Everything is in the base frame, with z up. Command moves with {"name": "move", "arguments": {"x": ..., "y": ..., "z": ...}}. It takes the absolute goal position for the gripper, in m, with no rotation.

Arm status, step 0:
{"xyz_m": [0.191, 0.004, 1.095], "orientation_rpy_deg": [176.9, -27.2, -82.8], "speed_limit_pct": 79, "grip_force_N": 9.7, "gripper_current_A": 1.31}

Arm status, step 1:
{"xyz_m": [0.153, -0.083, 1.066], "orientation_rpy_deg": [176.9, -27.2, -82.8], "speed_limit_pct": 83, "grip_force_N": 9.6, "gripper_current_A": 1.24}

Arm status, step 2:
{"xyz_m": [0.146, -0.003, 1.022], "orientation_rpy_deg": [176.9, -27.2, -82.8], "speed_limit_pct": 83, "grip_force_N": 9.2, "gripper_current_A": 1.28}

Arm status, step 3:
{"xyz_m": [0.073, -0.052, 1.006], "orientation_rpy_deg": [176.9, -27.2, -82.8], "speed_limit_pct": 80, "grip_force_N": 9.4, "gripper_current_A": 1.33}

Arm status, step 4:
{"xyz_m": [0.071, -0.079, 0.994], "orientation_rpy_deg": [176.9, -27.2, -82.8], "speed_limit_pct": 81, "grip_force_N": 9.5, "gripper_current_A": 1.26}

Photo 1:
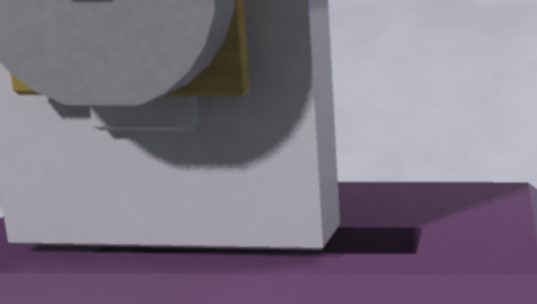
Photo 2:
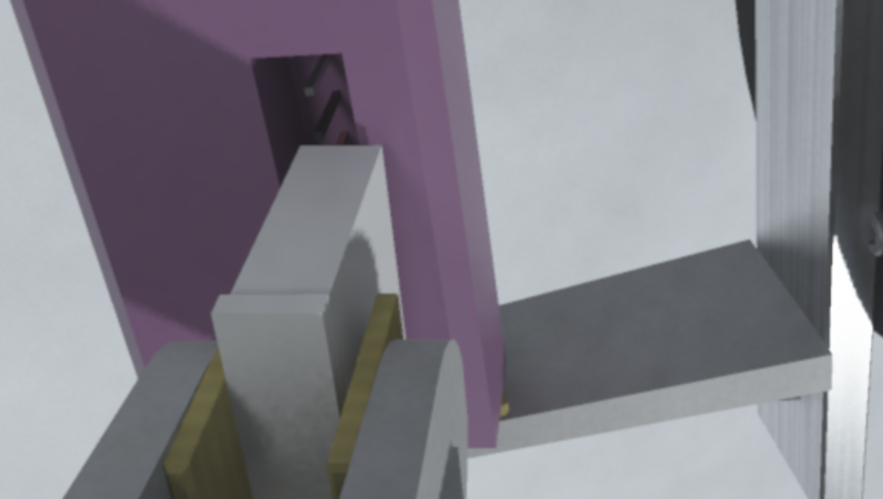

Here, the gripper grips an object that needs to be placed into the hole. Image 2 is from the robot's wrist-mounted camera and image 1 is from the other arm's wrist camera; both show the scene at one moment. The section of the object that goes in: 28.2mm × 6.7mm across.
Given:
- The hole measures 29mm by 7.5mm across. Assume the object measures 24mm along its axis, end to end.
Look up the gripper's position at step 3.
[0.073, -0.052, 1.006]
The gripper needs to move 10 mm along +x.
{"name": "move", "arguments": {"x": 0.081, "y": -0.079, "z": 0.994}}
